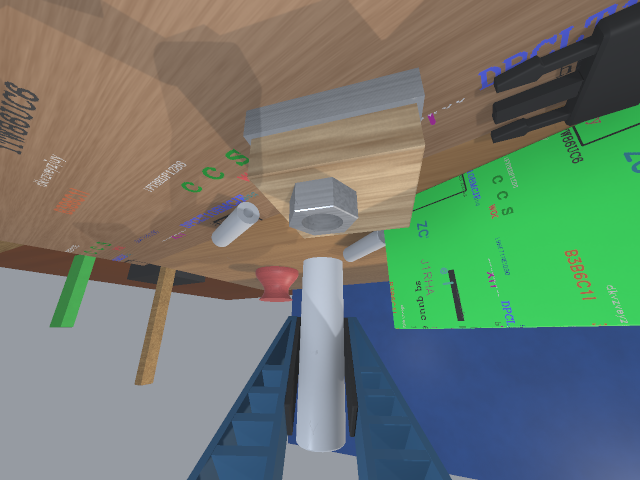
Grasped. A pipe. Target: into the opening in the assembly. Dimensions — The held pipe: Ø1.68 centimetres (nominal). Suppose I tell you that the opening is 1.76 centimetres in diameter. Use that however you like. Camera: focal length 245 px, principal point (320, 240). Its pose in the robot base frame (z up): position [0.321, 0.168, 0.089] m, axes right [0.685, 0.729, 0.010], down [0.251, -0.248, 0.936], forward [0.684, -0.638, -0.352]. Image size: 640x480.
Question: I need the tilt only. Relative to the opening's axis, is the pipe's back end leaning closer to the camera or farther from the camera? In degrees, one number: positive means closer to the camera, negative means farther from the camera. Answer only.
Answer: 0
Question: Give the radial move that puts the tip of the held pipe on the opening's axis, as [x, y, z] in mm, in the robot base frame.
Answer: [-5.5, 5.0, 0.0]
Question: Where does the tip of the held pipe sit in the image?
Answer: (322, 262)
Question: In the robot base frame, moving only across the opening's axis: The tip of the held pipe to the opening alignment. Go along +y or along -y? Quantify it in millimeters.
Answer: 5.0 mm +y
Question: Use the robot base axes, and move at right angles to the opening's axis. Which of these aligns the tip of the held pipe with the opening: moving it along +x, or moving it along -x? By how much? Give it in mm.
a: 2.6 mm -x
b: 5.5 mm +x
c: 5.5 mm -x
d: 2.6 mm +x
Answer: c
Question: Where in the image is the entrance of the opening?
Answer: (322, 223)
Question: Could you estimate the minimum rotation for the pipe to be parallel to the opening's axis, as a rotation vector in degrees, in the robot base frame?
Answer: [-1, 1, 0]
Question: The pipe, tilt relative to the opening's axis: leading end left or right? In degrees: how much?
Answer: 1 deg right
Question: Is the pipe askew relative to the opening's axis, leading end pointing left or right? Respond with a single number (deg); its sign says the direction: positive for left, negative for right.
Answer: -1
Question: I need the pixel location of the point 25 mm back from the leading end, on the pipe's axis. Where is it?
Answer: (322, 324)
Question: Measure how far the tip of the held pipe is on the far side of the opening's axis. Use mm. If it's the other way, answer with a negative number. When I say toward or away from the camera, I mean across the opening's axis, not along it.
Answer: 7.4
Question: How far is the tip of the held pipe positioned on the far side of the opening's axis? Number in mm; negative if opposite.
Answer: 7.4
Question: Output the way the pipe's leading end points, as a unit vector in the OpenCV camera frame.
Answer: [0.02, -0.94, 0.35]
